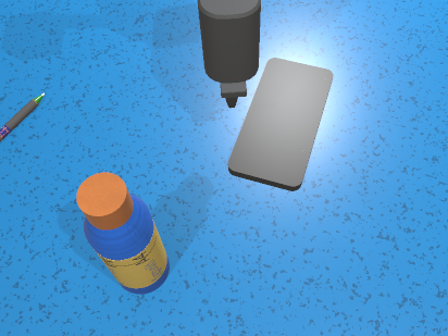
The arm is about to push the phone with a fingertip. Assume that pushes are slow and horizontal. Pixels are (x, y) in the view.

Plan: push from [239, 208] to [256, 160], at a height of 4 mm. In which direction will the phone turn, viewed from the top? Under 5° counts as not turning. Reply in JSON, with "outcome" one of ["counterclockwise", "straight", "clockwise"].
{"outcome": "straight"}
